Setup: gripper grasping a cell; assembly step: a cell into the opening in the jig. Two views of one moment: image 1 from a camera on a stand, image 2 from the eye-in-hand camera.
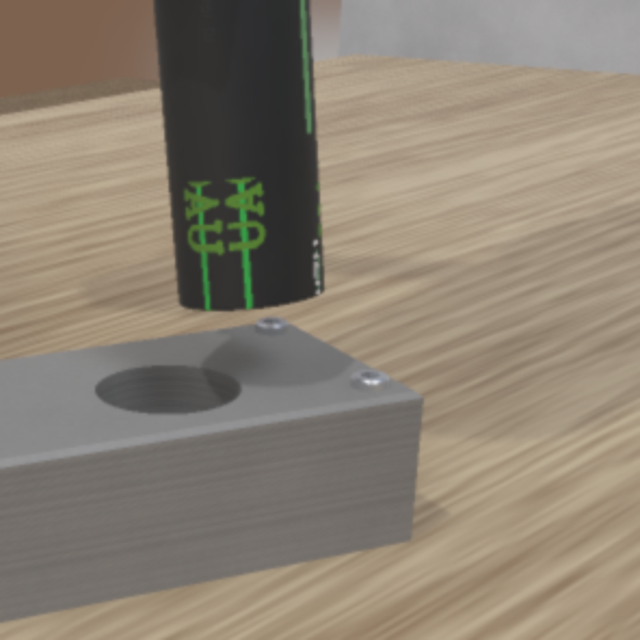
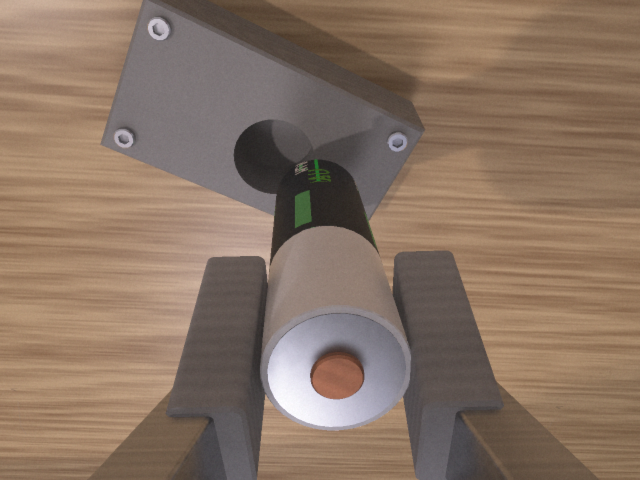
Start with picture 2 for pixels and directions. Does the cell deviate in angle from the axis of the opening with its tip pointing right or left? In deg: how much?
1° left
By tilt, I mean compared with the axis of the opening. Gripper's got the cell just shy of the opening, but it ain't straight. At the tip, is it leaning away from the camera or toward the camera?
Away
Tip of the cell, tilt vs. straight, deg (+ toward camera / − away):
-8°
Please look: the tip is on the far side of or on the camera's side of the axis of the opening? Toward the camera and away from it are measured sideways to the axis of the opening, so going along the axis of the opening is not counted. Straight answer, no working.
far side
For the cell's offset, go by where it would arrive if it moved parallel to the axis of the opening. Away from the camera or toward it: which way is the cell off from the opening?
away
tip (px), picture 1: (251, 298)
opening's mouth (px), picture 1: (167, 388)
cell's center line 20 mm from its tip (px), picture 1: (241, 157)
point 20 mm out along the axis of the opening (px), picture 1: (168, 253)
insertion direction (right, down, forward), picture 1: [0.04, 0.91, 0.42]
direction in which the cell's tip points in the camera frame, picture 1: [0.12, 0.94, 0.31]
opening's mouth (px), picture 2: (274, 158)
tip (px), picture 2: (317, 199)
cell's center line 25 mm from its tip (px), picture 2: (322, 239)
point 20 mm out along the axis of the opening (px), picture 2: (269, 192)
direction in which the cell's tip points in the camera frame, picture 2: [-0.04, -0.41, 0.91]
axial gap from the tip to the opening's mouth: 12 mm
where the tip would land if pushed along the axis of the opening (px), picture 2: (317, 178)
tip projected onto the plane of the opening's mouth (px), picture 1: (248, 377)
